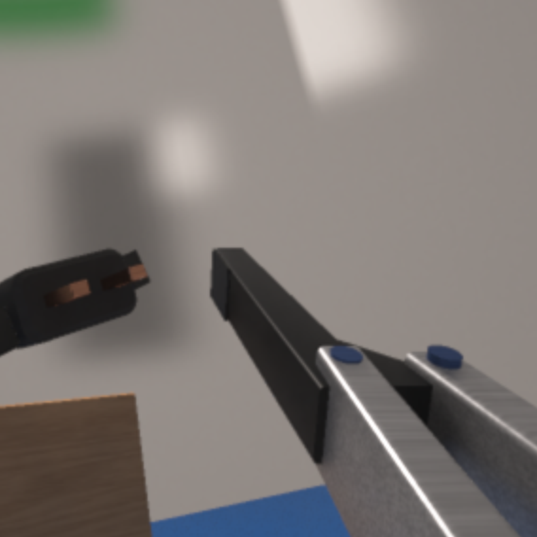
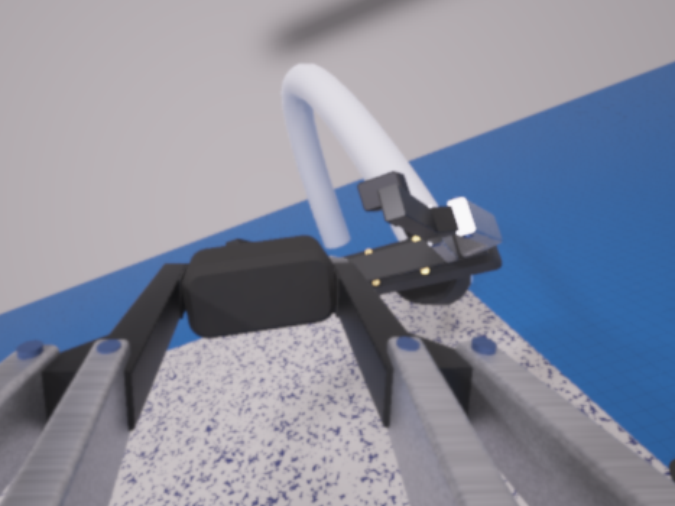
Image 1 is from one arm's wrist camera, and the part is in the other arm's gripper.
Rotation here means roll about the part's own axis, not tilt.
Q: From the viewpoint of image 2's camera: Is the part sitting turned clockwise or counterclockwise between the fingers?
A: Counterclockwise
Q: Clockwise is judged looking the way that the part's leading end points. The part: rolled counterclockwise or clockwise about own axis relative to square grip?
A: Counterclockwise
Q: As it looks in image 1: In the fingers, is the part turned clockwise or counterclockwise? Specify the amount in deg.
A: Clockwise, 7°
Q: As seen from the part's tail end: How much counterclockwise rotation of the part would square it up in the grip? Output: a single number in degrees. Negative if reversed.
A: -7
